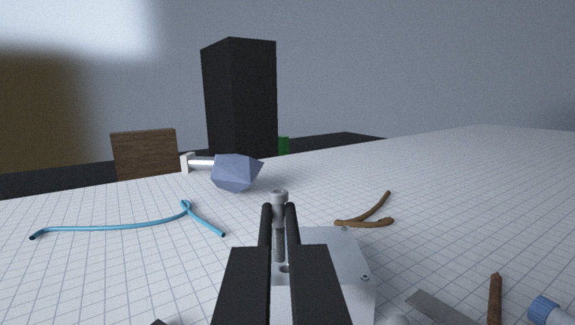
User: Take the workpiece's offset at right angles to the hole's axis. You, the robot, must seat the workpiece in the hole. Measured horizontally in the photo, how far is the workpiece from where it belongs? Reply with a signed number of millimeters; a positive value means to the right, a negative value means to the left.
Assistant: -4.1 mm
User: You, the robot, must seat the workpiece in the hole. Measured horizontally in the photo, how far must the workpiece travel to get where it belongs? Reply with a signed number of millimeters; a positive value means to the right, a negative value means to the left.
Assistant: +4.1 mm
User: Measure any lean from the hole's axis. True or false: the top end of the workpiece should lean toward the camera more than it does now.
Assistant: True
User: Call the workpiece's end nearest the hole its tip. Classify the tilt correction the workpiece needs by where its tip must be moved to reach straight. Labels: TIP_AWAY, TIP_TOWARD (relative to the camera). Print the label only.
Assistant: TIP_AWAY
